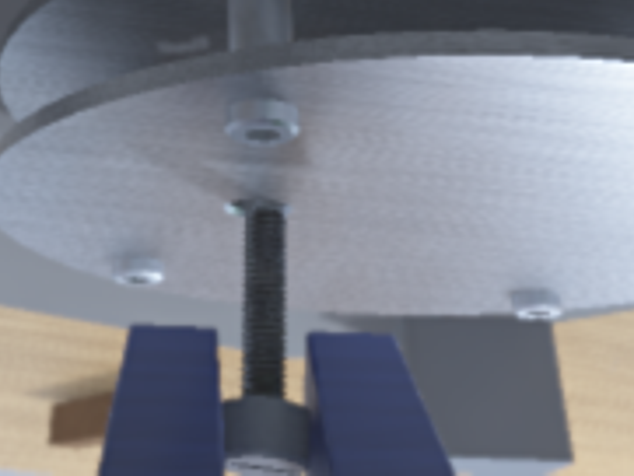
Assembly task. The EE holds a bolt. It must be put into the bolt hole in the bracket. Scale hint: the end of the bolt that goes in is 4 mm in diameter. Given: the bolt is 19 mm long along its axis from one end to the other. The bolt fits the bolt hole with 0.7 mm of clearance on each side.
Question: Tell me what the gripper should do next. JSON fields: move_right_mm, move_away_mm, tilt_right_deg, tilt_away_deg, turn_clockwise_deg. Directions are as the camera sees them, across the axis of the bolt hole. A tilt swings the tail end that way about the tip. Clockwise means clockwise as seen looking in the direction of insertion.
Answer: {"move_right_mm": -0.7, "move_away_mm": -0.5, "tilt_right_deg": 2, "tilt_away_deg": 7, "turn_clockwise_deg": 0}
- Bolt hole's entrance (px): [257, 208]
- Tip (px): [265, 214]
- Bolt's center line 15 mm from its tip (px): [263, 405]
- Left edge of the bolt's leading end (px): [244, 213]

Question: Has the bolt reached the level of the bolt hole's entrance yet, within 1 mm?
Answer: Yes
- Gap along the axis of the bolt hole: 0.4 mm
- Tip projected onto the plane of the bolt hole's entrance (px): [265, 210]
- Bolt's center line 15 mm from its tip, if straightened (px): [269, 410]
